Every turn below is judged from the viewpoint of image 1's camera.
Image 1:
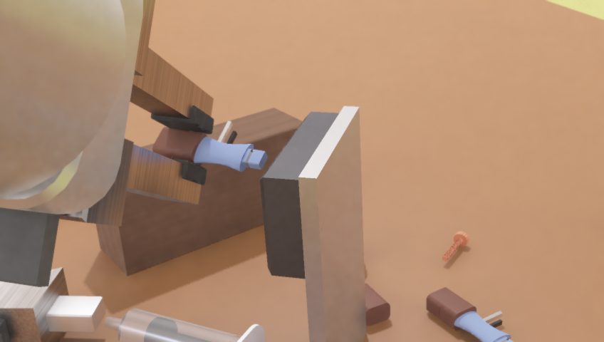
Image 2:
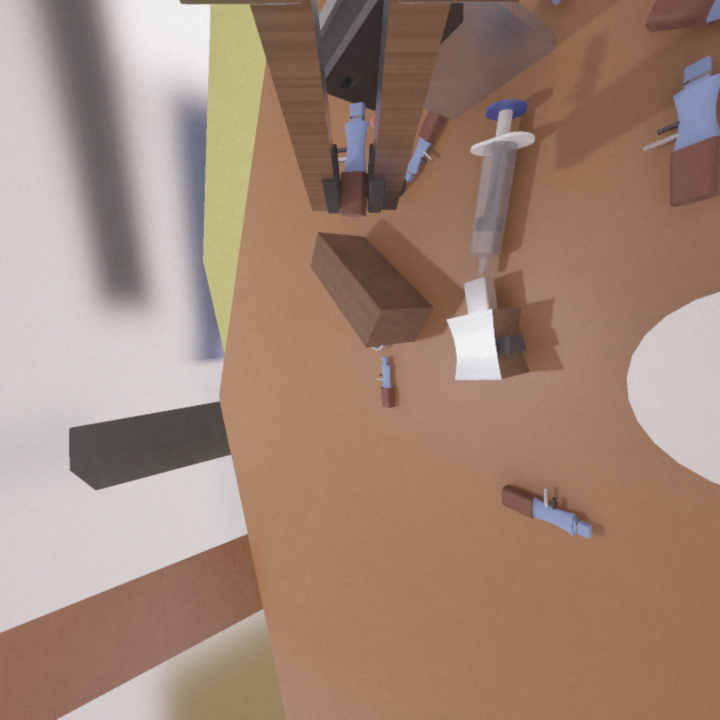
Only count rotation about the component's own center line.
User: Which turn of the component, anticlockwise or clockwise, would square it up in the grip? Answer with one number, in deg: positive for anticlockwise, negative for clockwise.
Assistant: 27
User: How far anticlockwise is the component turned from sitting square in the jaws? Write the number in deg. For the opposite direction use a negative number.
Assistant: -27
